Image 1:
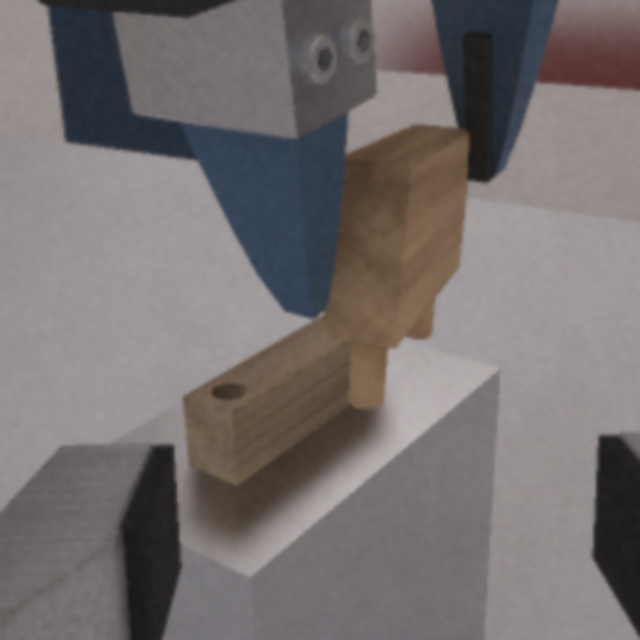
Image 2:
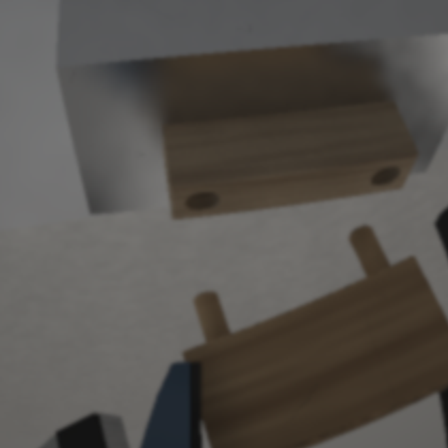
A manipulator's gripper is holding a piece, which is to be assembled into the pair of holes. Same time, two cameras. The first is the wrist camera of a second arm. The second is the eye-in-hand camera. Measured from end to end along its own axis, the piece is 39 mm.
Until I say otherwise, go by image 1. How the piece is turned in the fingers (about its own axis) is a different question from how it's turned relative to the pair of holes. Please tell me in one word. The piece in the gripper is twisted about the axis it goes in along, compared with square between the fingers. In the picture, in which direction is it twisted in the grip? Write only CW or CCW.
CCW
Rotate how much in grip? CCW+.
-18°
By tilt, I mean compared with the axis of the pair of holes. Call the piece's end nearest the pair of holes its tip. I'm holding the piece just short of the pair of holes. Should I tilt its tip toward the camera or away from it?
Away from the camera.
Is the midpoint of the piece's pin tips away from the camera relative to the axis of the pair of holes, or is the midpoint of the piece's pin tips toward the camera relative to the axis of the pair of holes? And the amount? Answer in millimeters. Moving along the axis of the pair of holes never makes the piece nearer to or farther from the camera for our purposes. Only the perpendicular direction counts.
14 mm toward
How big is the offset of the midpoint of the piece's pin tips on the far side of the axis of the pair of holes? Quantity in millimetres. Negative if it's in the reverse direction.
-14
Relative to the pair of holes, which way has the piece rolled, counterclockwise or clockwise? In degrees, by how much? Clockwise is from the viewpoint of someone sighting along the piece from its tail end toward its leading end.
18 degrees counterclockwise
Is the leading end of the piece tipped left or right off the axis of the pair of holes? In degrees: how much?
4 degrees left
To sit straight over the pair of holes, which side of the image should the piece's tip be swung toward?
Right
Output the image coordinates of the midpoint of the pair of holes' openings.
(292, 352)
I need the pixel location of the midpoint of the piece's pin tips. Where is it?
(394, 366)
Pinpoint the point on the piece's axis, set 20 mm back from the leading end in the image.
(403, 256)
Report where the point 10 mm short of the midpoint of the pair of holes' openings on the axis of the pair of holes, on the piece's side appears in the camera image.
(290, 304)
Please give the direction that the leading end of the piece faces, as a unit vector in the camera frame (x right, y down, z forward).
[-0.05, 0.95, 0.31]
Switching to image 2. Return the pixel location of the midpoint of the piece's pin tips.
(282, 264)
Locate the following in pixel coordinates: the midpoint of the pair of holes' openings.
(298, 189)
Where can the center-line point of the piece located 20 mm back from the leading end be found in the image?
(314, 345)
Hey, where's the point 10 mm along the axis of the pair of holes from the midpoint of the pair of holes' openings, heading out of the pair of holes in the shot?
(311, 234)
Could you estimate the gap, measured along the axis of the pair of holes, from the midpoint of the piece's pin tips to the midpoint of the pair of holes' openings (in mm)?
4
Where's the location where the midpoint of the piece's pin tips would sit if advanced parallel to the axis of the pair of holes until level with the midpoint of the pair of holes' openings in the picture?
(278, 249)
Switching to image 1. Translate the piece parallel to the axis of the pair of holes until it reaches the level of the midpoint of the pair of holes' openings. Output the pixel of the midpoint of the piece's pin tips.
(393, 386)
